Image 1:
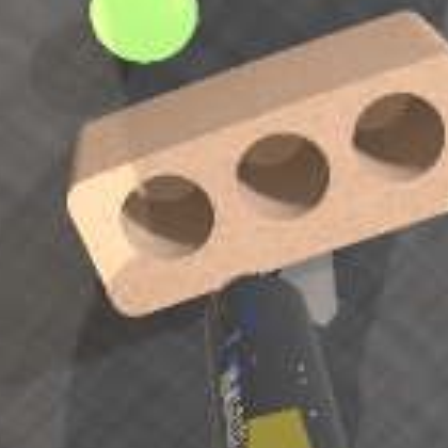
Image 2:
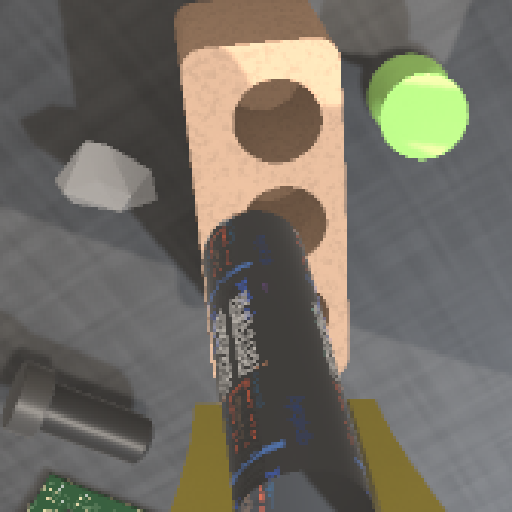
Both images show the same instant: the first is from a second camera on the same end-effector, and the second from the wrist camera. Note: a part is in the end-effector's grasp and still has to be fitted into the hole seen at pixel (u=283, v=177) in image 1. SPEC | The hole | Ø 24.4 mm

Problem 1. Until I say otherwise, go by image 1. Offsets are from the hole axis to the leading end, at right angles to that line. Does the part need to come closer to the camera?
Yes.
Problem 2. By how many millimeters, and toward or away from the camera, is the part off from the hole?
13.6 mm away from the camera.
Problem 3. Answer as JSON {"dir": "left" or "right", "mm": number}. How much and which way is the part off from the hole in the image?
{"dir": "left", "mm": 14.8}
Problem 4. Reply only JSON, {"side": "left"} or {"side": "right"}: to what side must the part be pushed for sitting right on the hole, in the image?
{"side": "right"}
